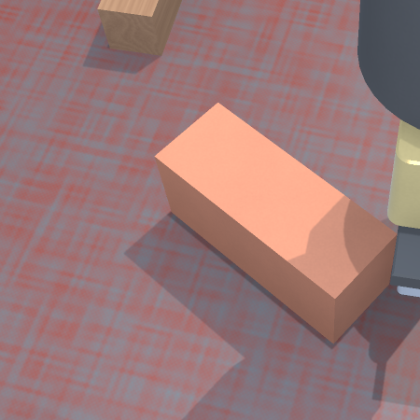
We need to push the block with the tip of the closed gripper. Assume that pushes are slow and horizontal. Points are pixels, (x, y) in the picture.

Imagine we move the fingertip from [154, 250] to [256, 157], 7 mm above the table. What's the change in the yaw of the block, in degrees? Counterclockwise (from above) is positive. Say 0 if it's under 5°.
-49
